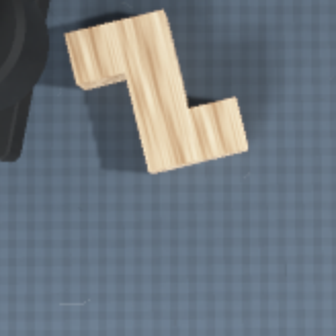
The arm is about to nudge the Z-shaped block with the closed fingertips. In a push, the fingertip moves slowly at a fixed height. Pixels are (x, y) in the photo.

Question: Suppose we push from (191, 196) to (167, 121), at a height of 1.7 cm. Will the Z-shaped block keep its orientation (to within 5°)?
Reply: Yes
